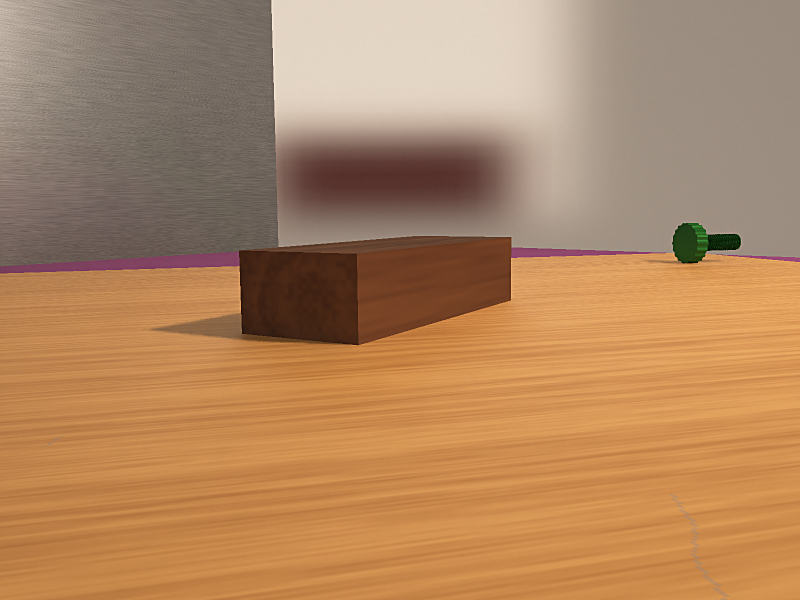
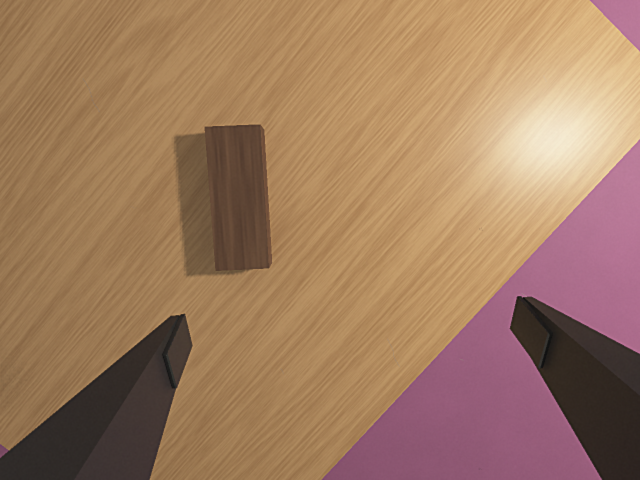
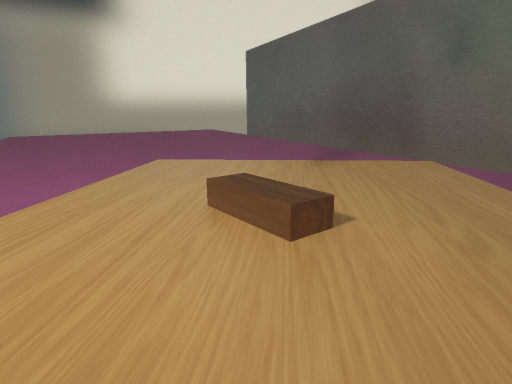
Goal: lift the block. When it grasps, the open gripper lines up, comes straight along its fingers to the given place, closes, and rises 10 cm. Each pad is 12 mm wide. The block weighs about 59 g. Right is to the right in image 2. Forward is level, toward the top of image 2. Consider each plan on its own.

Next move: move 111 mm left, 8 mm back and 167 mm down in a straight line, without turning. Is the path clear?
Yes

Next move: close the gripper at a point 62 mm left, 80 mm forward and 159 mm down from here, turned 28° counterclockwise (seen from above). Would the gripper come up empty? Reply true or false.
true

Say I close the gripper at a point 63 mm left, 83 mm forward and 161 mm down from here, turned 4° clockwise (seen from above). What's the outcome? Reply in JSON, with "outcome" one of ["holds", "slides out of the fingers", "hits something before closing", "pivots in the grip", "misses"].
{"outcome": "misses"}
